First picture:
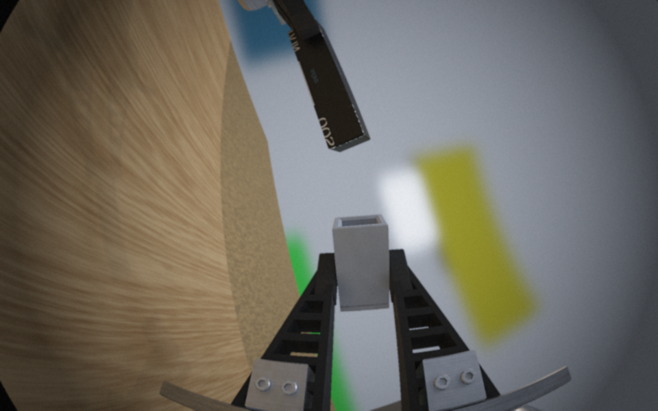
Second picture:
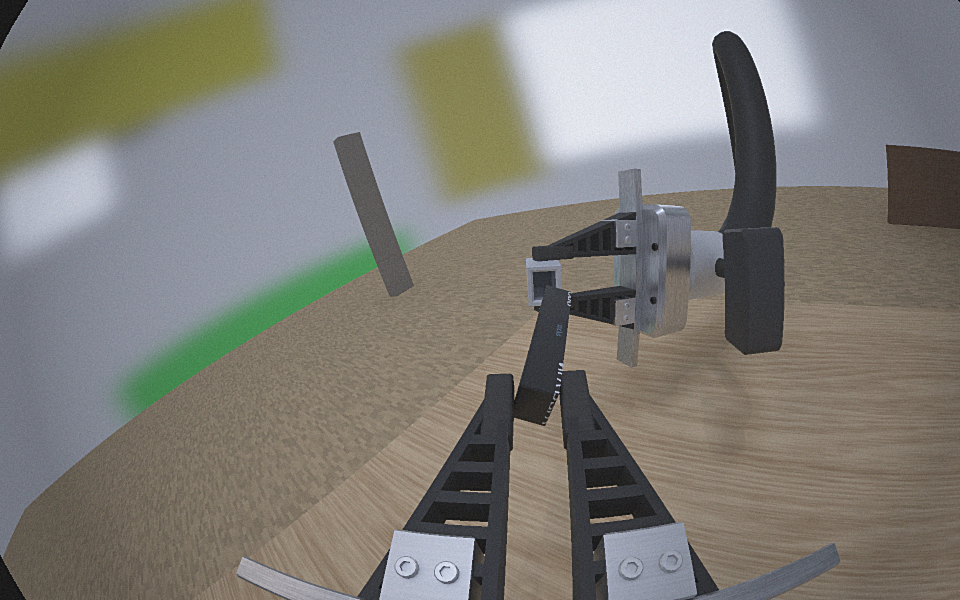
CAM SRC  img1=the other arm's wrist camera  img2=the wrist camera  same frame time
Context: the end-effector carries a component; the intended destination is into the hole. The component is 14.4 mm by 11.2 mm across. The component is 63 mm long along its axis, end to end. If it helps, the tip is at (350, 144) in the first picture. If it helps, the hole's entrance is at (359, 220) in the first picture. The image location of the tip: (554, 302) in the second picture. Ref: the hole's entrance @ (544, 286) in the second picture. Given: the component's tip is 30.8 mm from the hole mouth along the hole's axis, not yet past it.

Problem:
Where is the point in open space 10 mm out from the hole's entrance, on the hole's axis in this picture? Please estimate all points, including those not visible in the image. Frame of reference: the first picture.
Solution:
(357, 196)

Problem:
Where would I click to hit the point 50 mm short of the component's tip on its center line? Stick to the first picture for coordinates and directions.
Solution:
(313, 47)

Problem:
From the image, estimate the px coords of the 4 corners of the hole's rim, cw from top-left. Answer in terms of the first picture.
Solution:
(341, 218), (375, 215), (379, 222), (340, 225)

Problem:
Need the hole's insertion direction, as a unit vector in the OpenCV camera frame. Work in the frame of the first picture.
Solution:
[0.09, 0.98, 0.19]

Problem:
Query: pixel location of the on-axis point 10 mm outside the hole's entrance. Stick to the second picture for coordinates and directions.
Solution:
(545, 290)

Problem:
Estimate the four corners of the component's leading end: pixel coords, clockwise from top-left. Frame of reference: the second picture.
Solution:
(547, 285), (570, 292), (562, 317), (540, 311)

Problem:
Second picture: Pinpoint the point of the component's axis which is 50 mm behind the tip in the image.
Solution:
(539, 377)

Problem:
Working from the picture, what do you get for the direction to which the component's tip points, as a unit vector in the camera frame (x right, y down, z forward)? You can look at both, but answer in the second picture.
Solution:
[0.24, -0.48, 0.84]

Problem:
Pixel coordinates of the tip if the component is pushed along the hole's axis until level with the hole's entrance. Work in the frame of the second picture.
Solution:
(550, 287)

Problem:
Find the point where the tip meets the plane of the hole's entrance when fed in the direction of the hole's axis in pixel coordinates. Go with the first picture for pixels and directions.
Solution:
(356, 222)

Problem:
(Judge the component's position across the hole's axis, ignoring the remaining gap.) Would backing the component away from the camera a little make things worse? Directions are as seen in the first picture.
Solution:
No

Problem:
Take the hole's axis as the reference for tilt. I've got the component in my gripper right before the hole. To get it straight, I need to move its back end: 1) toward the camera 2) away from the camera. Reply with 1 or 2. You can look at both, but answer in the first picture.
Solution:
1

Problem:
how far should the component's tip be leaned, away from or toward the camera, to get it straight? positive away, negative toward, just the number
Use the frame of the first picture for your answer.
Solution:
+10°

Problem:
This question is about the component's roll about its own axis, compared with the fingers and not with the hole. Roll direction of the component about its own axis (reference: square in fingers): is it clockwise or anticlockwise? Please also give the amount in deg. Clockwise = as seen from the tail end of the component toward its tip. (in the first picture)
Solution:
Clockwise, 16°

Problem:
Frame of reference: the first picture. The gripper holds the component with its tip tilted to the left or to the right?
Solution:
The tip is tilted to the right.

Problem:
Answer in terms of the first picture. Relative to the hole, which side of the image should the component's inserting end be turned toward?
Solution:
Left

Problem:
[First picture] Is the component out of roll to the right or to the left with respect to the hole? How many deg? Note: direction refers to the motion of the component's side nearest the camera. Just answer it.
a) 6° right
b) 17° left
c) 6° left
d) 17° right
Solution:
b

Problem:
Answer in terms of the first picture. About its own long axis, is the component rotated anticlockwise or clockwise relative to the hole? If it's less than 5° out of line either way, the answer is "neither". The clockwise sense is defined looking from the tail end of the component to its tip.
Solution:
Clockwise

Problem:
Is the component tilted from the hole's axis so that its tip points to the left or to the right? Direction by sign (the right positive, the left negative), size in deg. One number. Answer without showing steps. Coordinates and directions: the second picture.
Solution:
9

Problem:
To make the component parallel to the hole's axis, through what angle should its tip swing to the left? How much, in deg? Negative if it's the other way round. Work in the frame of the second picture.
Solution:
9
